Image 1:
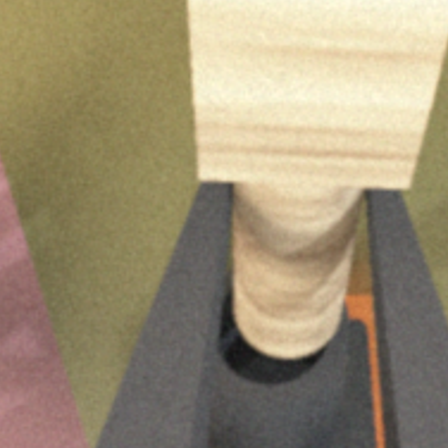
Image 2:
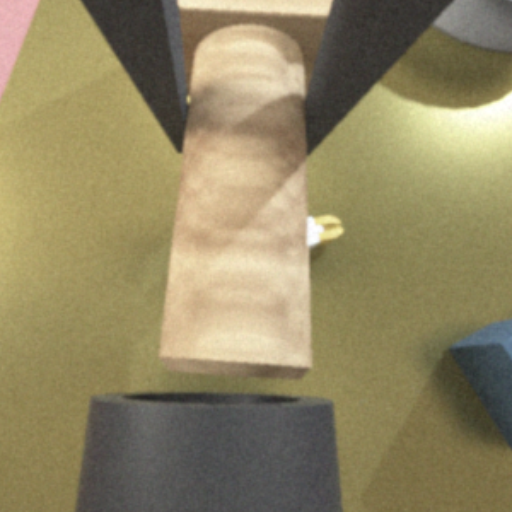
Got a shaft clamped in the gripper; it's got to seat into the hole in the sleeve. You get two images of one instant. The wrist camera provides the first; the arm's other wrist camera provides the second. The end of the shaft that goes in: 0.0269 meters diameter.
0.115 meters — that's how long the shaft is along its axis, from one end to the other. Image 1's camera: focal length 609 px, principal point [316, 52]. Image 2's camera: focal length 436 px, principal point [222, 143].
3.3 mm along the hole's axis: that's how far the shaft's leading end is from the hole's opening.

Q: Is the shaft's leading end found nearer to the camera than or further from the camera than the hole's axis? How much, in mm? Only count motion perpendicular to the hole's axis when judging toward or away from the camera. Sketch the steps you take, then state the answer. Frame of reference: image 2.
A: Image 2: leading end at [233, 375], hole at [212, 397]
Image 1: leading end at [287, 307], hole at [272, 324]
Let g be the gap along the axis, d the offset away from image 2's camera, and s the offset to the right in image 2
s ≈ 3.7 mm
In image 2 it looks 3.5 mm out along the axis: 1.0 g + 0.05 d = 3.5
In image 1 it looks 3.5 mm out along the axis: 0.47 g + 0.88 d - 0.08 s = 3.5
Solving: g = 3.4 mm, d = 2.5 mm
Answer: 2.5 mm further

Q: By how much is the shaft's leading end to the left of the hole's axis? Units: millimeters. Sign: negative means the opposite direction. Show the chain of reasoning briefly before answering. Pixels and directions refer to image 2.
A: Leading end at [233, 375], hole at [212, 397]
Gap along the axis ≈ 3.3 mm
Pushed straight in, it lands at [233, 396]
Its miss has a component of 21.8 px to the right
Scale that way ≈ 5.89 px/mm
Offset = 21.8 / 5.89 = 3.7 mm
Answer: -3.7

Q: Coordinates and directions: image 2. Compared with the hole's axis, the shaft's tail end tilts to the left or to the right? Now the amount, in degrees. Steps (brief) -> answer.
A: Leading end at [233, 375]
50 mm back along its center line: [245, 127]
If it were straight, that would be at [234, 126]
The difference has a component of 10.8 px to the right
At about 4.38 px/mm, that's 10.8 / 4.38 = 2.5 mm
Its tail end leans asin(2.5 / 50) = 3° that way, so its leading end points to the left
Answer: 3° right

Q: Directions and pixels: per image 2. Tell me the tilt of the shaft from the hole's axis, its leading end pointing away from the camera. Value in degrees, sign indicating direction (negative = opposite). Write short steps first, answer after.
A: Leading end at [233, 375]
50 mm back along its center line: [245, 127]
If it were straight, that would be at [234, 126]
The difference has a component of 0.0 px nearer to the camera
At about 2.15 px/mm, that's 0.0 / 2.15 = 0.0 mm
Its tail end leans asin(0.0 / 50) = 0° that way
Answer: 0
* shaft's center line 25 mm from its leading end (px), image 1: [293, 250]
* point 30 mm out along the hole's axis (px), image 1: [270, 255]
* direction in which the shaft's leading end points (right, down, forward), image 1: [-0.08, 0.79, 0.61]
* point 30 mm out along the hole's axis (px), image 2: [216, 222]
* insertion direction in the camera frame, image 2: [-0.02, 0.89, -0.46]
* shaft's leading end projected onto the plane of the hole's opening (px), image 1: [287, 314]
